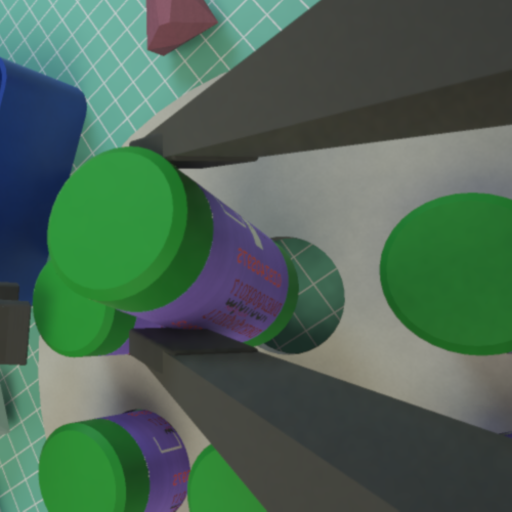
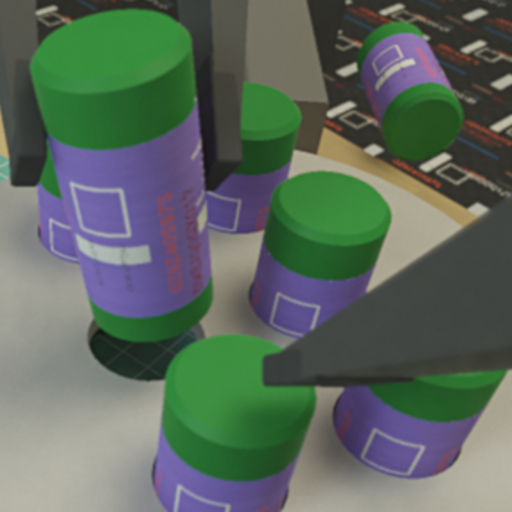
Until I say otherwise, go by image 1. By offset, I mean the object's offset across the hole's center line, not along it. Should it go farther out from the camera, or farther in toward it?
Farther in toward the camera, 4.8 mm.
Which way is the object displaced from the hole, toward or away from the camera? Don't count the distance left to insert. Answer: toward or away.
away
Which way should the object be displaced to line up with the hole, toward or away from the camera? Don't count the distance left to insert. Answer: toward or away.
toward
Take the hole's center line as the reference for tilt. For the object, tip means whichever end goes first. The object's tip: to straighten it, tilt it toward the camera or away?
Toward, by 3°.
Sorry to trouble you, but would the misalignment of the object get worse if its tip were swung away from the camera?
Yes
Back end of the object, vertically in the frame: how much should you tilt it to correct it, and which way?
10°, down
